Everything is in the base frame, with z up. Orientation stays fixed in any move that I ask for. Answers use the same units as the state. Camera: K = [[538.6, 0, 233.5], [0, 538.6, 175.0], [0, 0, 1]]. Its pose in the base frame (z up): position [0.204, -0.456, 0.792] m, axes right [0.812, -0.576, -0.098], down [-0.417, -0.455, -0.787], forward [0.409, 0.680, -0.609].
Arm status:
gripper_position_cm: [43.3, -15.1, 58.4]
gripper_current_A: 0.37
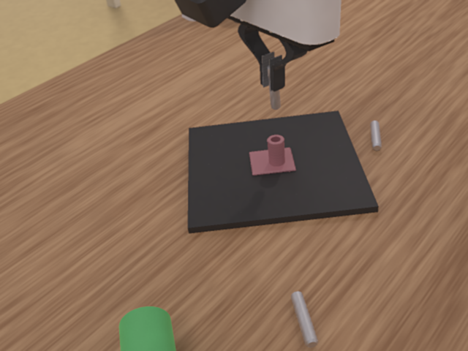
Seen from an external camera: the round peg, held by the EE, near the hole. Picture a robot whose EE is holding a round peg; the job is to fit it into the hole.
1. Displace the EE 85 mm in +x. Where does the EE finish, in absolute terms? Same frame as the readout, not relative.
[51.8, -15.1, 58.4]
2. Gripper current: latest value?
0.37 A
